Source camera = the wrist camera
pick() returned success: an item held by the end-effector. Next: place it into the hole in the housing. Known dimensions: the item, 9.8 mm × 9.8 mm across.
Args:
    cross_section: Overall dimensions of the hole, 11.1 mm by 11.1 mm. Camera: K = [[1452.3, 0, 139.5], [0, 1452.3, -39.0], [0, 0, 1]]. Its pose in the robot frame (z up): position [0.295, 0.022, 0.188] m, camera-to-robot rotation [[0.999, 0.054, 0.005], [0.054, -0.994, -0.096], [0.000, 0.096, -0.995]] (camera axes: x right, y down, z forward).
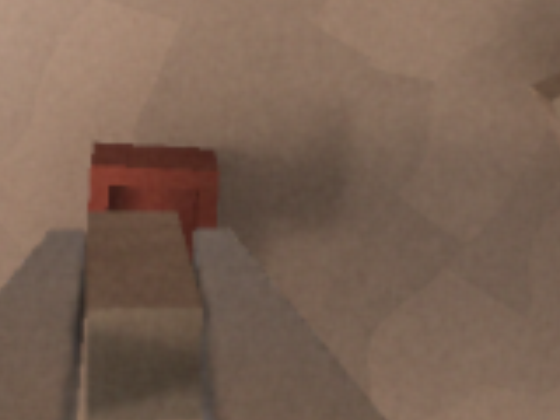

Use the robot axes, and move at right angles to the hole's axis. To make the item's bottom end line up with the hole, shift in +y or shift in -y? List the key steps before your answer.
Move right ≈ 2.3 mm, along [1.00, 0.06, 0.00]
Move away from the camera ≈ 3.4 mm, along [0.06, -1.00, 0.00]
y: 2.3 × 0.06 + 3.4 × -1.0 = -3.3 mm
So: -y
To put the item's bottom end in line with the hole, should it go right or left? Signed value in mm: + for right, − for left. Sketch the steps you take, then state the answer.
Tip at [131, 256], hole at [151, 231]
Gap along the axis ≈ 21.3 mm
Pushed straight in, it lands at [132, 204]
Its miss has a component of 18.4 px left
Scale that way ≈ 8.11 px/mm
Offset = 18.4 / 8.11 = 2.3 mm
So: 2.3
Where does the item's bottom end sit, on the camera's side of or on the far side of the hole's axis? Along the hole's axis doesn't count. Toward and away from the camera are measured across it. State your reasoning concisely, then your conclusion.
Tip at [131, 256], hole at [151, 231]
Gap along the axis ≈ 21.3 mm
Pushed straight in, it lands at [132, 204]
Its miss has a component of 27.3 px towards the camera
Scale that way ≈ 7.93 px/mm
Offset = 27.3 / 7.93 = 3.4 mm
So: camera's side
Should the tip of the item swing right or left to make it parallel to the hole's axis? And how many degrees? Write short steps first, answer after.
Tip at [131, 256]
30 mm back along its center line: [141, 343]
If it were straight, that would be at [130, 357]
The difference has a component of 12.0 px right
At about 11.36 px/mm, that's 12.0 / 11.36 = 1.1 mm
Its tail end leans asin(1.1 / 30) = 2° that way, so its tip points left
So: 2 deg right
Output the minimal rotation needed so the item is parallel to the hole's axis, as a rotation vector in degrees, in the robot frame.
[2, -2, 0]
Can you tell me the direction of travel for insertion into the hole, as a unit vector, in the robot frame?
[0.00, 0.00, -1.00]
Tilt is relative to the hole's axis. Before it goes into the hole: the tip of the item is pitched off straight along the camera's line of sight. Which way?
Away from the lens
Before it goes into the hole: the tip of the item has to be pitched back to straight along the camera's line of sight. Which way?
Toward the lens
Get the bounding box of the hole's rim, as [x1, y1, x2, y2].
[104, 185, 199, 278]
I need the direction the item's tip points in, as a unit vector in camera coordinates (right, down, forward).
[-0.04, -0.05, 1.00]
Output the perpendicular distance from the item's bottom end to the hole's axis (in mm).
4.1
